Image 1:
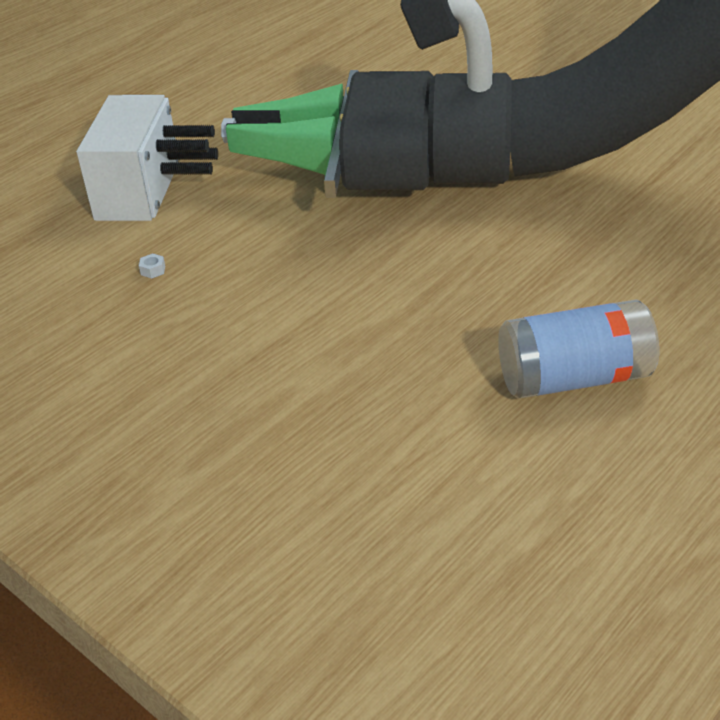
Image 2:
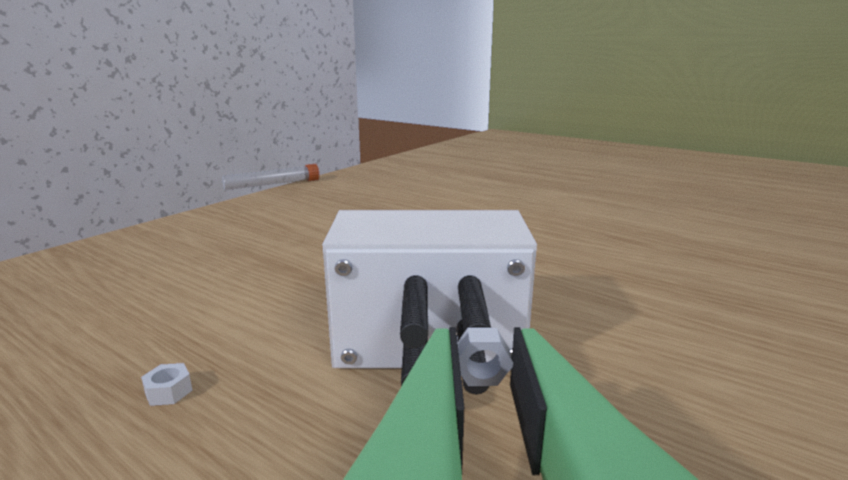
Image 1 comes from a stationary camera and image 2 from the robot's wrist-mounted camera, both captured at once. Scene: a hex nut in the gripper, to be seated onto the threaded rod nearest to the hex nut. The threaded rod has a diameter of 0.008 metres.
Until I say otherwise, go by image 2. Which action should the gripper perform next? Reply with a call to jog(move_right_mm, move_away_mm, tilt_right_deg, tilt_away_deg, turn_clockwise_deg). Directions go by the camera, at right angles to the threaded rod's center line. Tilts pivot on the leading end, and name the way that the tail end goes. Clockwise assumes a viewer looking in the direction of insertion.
jog(0.0, 0.2, 0, 0, 0)
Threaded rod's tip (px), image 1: [213, 131]
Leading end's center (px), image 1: [223, 130]
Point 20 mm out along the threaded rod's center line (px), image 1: [245, 131]
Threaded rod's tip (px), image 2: [478, 336]
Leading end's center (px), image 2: [481, 349]
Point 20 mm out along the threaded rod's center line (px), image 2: [487, 381]
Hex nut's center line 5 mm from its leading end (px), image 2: [483, 360]
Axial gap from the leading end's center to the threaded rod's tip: 6.5 mm
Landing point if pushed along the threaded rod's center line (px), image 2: [478, 335]
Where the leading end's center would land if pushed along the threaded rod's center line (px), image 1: [213, 130]
